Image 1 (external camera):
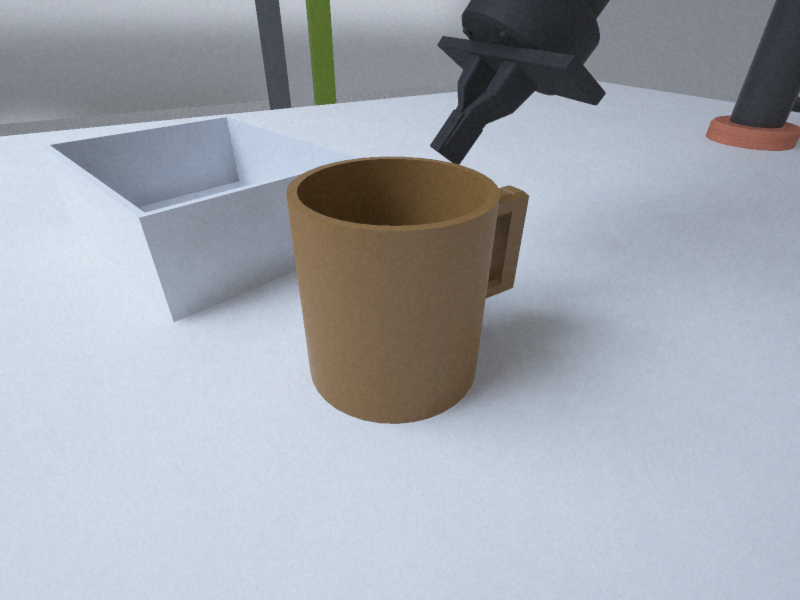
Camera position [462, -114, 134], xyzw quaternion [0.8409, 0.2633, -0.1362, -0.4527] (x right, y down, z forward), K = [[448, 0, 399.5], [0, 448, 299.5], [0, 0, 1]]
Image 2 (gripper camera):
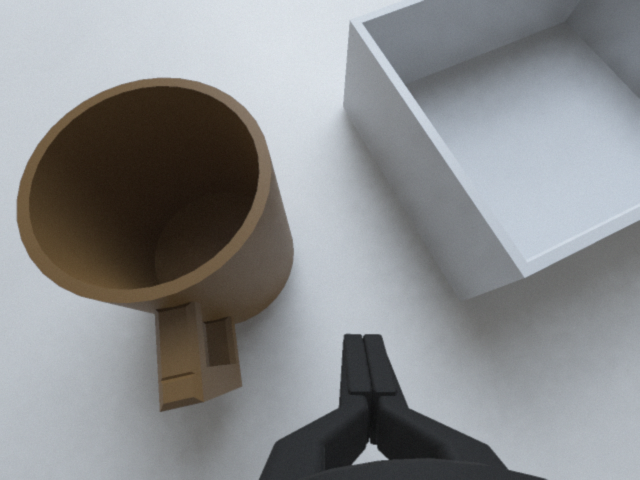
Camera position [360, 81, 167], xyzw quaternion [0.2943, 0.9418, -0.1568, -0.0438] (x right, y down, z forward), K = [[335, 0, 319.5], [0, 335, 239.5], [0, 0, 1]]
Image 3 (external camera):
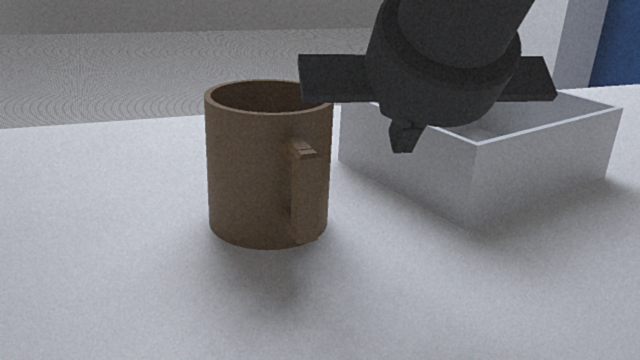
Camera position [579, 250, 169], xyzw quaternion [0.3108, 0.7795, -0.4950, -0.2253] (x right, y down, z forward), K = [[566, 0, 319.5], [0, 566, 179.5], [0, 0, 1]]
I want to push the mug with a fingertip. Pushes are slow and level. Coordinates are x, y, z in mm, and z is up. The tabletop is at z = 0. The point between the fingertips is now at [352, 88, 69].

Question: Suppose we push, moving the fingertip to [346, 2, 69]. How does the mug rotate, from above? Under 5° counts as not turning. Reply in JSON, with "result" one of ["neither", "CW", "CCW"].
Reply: {"result": "CCW"}

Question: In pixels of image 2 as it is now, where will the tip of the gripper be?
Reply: [225, 130]

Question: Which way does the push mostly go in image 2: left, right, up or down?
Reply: up

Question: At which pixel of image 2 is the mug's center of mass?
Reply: [201, 244]

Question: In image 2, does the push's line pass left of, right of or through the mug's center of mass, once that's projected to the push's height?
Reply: Right of it

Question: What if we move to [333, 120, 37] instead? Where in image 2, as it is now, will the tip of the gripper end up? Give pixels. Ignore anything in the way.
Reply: [450, 405]

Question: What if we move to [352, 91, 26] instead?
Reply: [353, 363]
